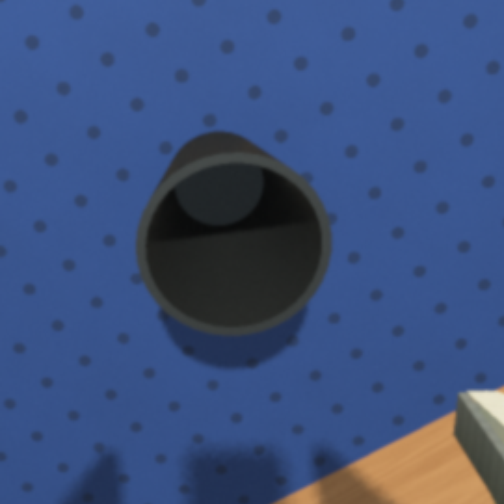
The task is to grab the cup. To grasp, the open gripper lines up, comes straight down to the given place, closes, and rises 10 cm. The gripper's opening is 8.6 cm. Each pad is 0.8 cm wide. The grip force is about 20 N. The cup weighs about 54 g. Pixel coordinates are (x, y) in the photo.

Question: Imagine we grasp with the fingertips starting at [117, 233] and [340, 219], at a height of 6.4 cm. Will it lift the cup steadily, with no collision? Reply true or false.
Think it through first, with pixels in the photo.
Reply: Way in: clear.
The fingers overlap it by 2.1 cm from their tips.
Width at the pads: 6.8 cm
Once gripped, the pads press on it head-on.
Weight: about 54 g
Center of mass: [224, 208], 0.3 cm horizontally from the middle of where it's gripped
The pads can hold that.
Answer: true
